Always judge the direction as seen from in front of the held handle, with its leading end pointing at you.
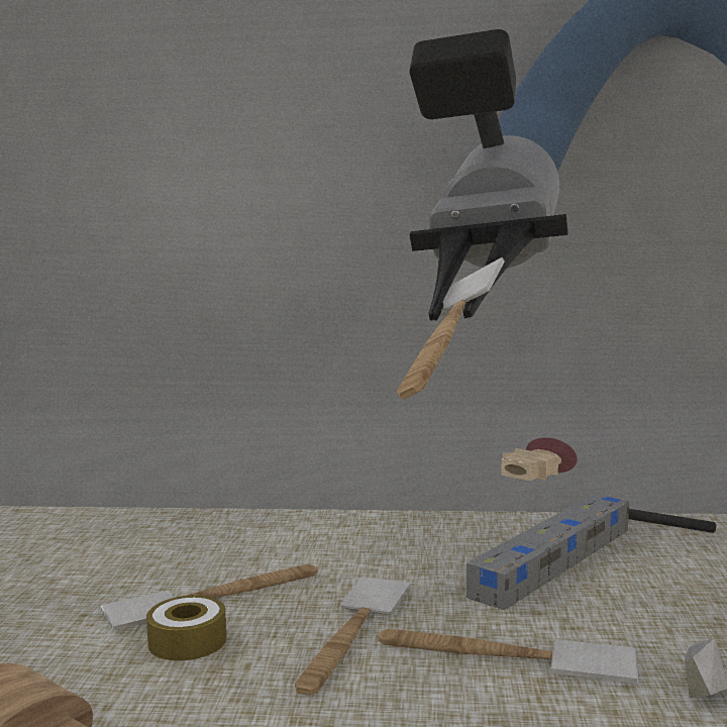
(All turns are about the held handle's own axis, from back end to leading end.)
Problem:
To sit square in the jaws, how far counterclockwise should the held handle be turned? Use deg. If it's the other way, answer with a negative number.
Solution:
-24
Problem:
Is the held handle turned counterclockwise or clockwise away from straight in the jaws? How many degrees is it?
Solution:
counterclockwise, 24°
